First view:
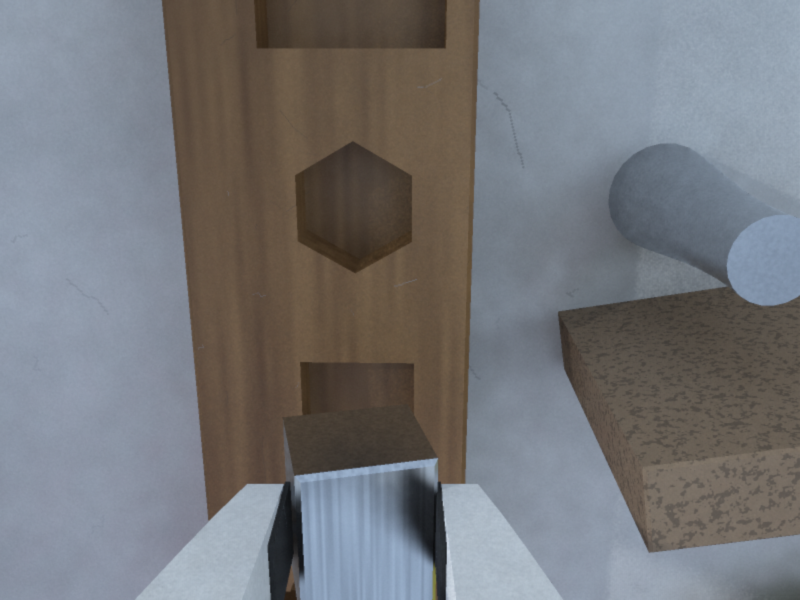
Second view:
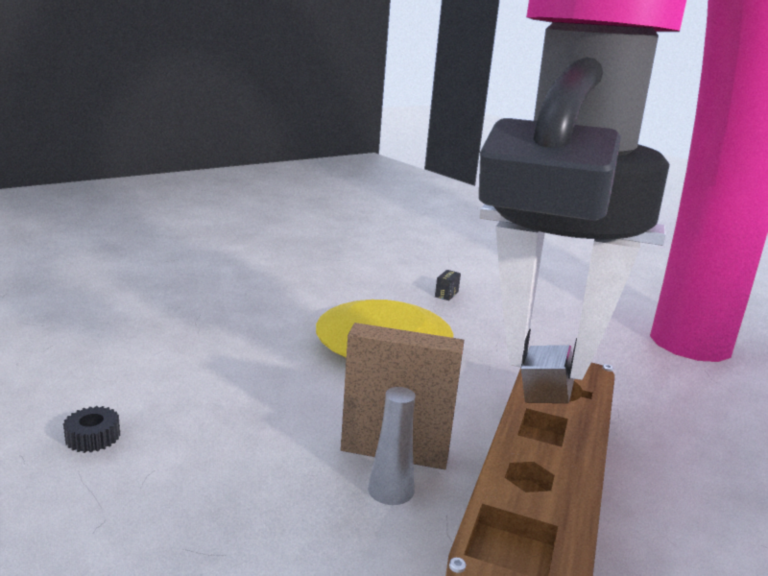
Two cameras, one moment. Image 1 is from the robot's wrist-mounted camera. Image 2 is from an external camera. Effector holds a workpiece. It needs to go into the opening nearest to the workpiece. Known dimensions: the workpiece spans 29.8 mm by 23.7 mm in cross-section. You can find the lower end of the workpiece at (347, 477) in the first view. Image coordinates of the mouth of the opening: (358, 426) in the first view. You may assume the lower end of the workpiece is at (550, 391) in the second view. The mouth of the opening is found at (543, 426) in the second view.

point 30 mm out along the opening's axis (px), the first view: (345, 500)
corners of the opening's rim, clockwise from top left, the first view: (300, 362), (414, 363), (413, 487), (305, 486)
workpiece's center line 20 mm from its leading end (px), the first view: (367, 539)
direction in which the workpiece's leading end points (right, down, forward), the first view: [-0.23, -0.31, 0.92]
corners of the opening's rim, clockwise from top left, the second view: (526, 408), (568, 418), (562, 447), (517, 435)
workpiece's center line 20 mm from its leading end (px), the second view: (546, 359)
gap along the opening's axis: 24.9 mm
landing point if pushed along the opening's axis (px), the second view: (543, 428)
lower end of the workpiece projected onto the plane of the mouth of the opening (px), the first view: (357, 419)
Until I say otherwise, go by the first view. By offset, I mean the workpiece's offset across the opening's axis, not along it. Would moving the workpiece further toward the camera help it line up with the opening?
No
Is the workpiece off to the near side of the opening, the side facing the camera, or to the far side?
near
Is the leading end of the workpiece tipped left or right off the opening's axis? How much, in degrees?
left, 14.9°
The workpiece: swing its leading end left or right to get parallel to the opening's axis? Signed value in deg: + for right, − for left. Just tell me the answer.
14.9
